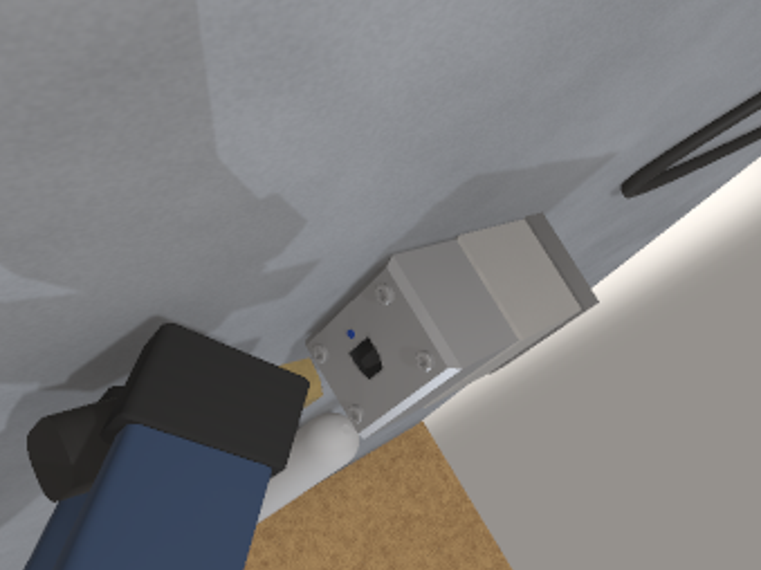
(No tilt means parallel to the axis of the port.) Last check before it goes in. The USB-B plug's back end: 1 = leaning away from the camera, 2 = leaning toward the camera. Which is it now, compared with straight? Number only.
2
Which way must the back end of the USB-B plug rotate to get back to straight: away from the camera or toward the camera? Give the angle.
Away from the camera, 2°
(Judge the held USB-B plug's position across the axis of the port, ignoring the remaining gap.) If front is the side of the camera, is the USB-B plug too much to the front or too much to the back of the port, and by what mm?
Too much to the front, 5.1 mm.
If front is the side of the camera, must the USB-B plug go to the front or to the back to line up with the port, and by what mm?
To the back, 5.1 mm.
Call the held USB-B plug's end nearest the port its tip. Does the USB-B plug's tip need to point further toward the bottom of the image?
No
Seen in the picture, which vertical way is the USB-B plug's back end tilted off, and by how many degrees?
Up, 5°
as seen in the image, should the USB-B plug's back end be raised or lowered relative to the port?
it should be lowered.
